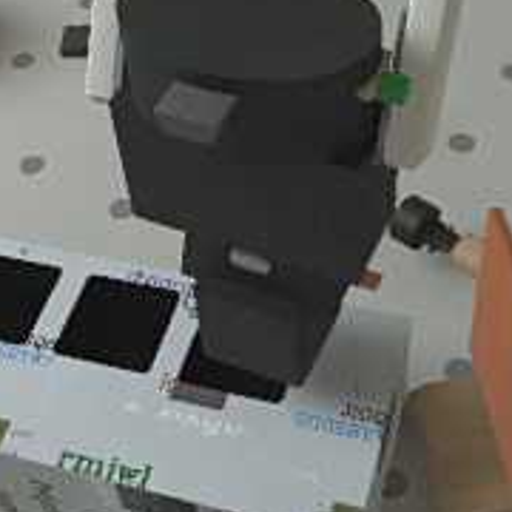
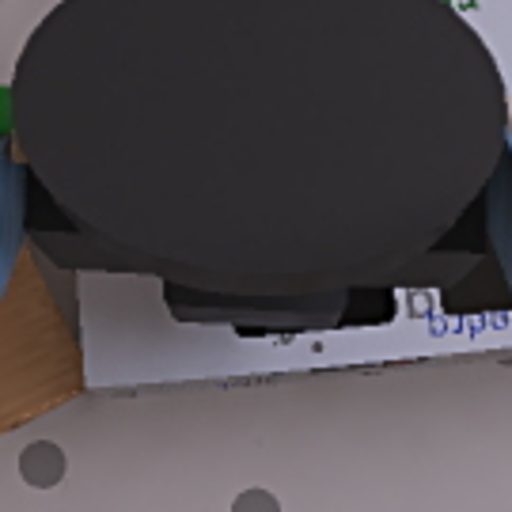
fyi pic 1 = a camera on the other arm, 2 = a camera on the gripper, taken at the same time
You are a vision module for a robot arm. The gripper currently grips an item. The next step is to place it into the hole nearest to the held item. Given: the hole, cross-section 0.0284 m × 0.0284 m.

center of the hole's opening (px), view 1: [244, 348]
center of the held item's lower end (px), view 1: [273, 332]
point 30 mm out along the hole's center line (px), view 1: [235, 278]
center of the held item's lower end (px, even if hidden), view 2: [258, 246]
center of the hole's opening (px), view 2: [307, 250]
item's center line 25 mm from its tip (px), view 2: [258, 222]
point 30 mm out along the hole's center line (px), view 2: [313, 223]
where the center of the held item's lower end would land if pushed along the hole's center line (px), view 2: [258, 254]
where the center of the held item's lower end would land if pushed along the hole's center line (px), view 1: [275, 355]

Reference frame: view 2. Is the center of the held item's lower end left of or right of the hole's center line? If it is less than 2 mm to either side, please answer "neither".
left

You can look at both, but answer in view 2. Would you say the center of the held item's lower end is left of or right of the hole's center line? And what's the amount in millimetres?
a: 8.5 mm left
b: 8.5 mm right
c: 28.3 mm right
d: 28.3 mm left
a

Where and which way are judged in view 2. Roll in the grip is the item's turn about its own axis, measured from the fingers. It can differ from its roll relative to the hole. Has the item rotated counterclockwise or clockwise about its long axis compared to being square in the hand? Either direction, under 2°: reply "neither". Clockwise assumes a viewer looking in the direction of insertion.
clockwise

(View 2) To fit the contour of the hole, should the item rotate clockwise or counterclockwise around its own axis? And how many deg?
8° counterclockwise

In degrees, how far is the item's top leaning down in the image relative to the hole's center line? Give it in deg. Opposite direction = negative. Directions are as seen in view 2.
0

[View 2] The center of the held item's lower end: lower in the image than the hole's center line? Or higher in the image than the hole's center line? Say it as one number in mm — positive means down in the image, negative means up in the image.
0.7
